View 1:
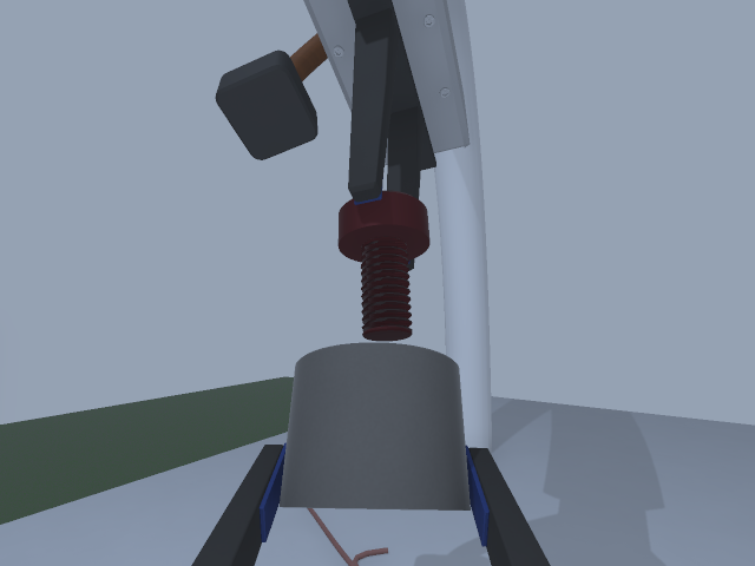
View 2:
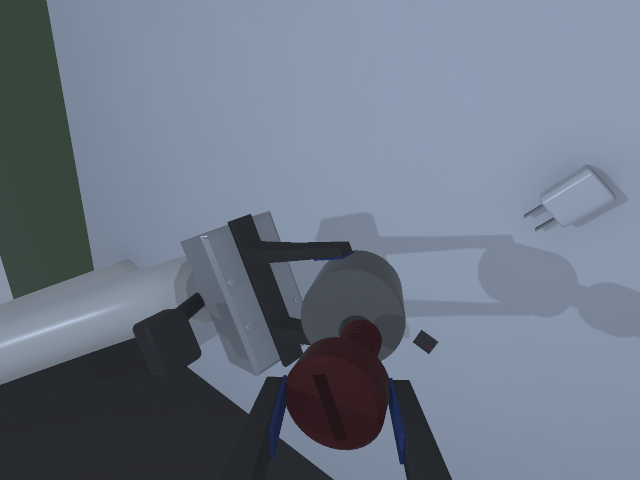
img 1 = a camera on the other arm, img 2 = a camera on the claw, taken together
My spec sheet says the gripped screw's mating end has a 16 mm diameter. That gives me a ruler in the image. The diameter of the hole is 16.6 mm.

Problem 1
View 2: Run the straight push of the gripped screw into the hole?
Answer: Not yet. Swing the gripped screw's back end 8 degrees right, pivoting on its tip. Shift the gripped screw 2.6 mm left and 5.2 mm away from the camera. Then push it straight in.
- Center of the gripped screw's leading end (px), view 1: (387, 336)
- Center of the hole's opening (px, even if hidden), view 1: (399, 370)
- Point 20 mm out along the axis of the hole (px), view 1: (399, 306)
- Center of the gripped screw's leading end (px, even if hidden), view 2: (362, 337)
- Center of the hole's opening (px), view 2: (357, 333)
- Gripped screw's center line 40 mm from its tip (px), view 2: (333, 400)
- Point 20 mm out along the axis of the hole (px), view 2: (352, 357)
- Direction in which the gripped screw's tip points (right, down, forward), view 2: [0.33, -0.21, 0.92]
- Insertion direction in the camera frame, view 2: [0.18, -0.21, 0.96]
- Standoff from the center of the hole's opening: 12.2 mm
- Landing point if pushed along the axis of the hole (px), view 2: (364, 323)
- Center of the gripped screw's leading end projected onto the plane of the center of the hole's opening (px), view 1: (387, 375)
